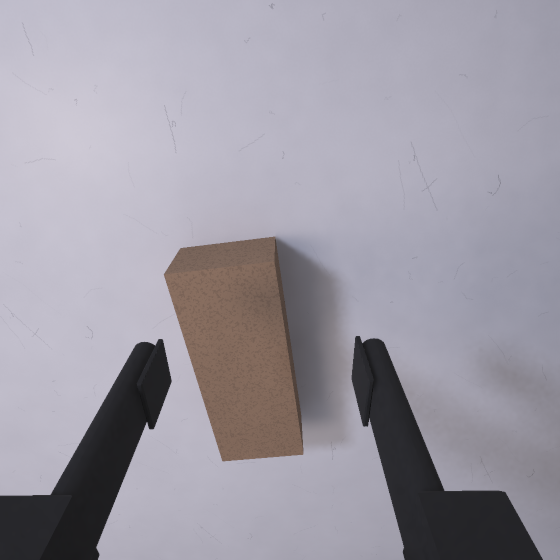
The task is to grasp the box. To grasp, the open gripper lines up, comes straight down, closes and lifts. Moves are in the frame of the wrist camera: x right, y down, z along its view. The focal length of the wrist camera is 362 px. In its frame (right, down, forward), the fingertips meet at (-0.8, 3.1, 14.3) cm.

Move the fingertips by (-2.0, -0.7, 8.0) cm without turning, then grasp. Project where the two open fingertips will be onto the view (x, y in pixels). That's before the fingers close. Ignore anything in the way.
(175, 320) and (294, 319)

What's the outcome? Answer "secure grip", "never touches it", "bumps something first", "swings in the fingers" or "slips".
secure grip

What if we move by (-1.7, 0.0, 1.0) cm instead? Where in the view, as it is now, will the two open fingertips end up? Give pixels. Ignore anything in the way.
(136, 355) and (308, 352)

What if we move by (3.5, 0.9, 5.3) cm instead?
(262, 354) and (397, 352)
